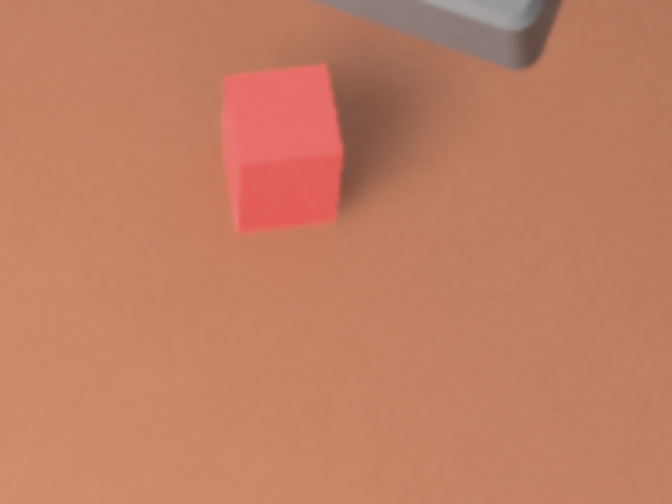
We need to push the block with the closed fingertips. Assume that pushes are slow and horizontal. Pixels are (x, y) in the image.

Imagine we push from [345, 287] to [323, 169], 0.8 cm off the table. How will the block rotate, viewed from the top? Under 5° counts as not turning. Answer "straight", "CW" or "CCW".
CCW
